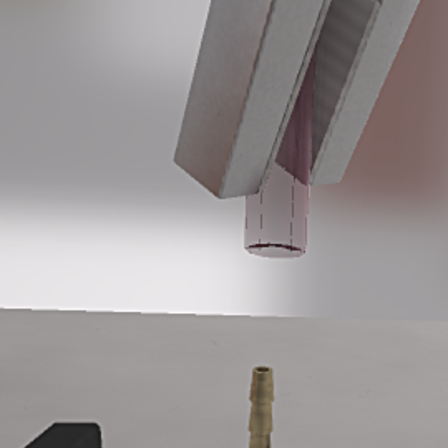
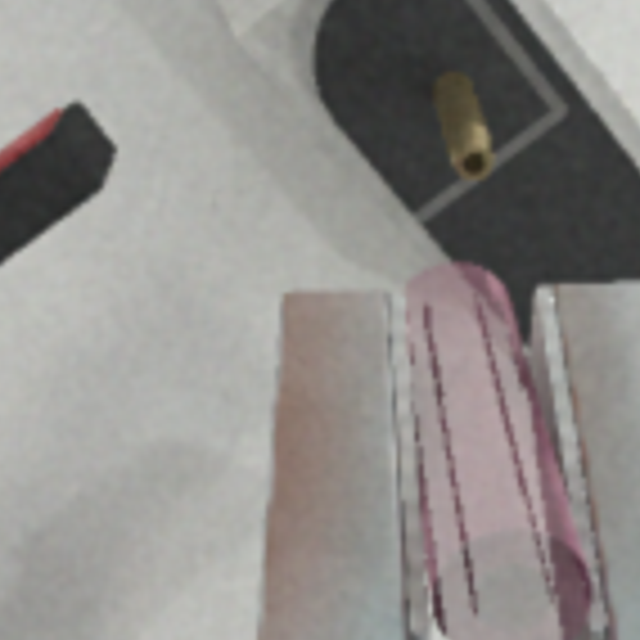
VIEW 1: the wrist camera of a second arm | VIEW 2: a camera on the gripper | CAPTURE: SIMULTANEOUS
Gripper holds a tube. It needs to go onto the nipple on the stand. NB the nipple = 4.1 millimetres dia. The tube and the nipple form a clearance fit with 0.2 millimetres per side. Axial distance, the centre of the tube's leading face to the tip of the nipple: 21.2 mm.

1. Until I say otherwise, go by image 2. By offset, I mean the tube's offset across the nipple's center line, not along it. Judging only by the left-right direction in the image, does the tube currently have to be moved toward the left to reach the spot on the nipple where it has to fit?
No
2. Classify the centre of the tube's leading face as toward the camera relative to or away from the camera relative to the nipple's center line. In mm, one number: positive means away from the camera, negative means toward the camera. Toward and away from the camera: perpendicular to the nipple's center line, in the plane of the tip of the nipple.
4
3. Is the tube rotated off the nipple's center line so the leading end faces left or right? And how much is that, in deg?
0°
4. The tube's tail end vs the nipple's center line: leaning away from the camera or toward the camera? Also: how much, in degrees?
0°
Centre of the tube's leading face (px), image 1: [275, 250]
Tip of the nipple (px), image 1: [262, 369]
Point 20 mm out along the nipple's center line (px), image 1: [267, 247]
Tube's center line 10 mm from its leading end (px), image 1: [278, 181]
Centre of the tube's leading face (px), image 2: [452, 315]
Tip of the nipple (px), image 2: [474, 163]
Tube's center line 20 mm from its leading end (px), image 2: [478, 438]
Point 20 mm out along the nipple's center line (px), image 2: [499, 249]
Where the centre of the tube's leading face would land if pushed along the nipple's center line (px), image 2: [432, 217]
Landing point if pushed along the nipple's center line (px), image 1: [269, 384]
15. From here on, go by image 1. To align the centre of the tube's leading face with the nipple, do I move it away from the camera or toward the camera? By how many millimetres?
Away, 6 mm
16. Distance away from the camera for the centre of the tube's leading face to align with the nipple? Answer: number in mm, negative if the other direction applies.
6
